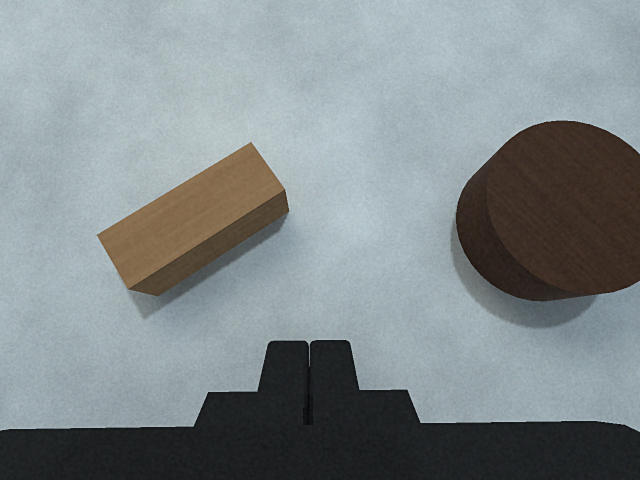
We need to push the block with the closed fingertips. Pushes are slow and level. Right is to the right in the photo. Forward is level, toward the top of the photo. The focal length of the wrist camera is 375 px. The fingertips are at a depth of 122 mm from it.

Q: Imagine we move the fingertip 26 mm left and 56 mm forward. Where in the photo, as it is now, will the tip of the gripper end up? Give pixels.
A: [237, 200]

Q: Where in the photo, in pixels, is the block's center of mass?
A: [202, 221]

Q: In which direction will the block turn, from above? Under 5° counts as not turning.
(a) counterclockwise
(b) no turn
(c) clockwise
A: a

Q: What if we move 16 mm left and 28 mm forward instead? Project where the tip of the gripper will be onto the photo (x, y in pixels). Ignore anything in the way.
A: [264, 280]
